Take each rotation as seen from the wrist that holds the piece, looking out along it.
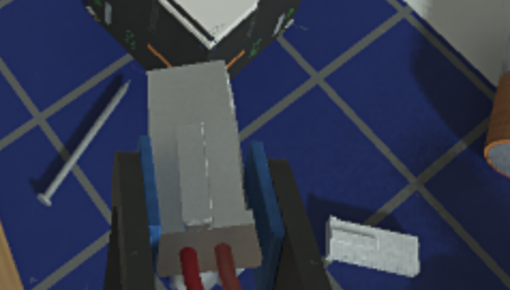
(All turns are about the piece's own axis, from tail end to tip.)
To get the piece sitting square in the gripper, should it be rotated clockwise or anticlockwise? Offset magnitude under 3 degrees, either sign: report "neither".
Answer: clockwise

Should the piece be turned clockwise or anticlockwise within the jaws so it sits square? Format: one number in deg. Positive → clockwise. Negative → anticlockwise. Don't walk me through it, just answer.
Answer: 17
